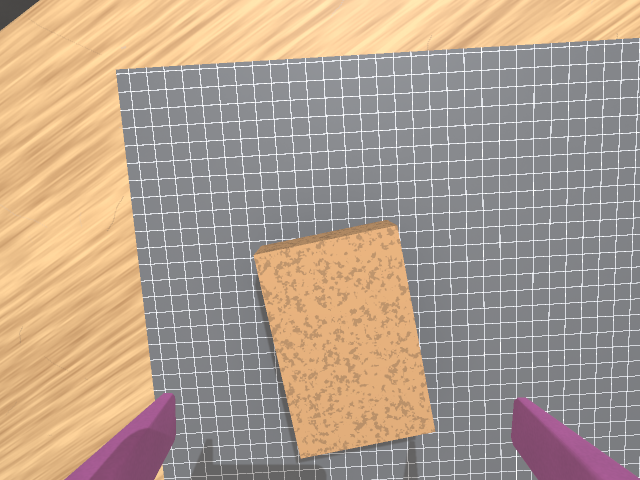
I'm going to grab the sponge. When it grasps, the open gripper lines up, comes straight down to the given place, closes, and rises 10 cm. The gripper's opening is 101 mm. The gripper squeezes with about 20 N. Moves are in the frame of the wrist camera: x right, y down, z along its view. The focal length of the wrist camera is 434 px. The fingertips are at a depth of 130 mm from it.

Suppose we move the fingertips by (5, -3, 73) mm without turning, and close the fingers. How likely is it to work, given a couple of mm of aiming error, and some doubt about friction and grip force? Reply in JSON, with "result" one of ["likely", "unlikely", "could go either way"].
{"result": "likely"}

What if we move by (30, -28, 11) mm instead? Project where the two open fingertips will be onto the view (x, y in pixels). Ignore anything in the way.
(279, 313) and (588, 317)

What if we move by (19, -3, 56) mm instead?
(263, 354) and (498, 357)

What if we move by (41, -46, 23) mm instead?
(314, 256) and (599, 261)

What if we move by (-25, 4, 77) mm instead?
(177, 358) and (389, 361)

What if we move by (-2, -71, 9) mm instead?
(177, 180) and (492, 186)

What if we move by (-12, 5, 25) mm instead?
(166, 400) and (448, 403)
